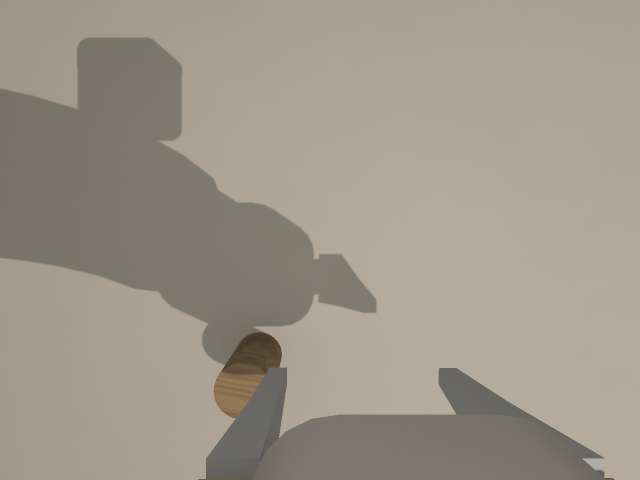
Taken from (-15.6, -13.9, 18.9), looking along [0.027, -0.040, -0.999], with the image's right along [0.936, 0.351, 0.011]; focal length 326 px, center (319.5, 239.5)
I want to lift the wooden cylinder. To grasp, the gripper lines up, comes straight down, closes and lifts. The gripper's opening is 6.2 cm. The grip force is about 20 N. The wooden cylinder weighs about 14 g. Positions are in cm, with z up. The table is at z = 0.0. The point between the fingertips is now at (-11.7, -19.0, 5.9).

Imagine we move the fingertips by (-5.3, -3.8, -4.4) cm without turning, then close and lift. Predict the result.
It's held firmly, and lifts cleanly.

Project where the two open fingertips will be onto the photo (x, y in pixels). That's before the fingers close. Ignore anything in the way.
(177, 368) and (292, 369)

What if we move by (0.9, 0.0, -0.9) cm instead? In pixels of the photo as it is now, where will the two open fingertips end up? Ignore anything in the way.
(309, 373) and (450, 373)

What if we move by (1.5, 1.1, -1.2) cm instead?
(330, 351) and (469, 351)
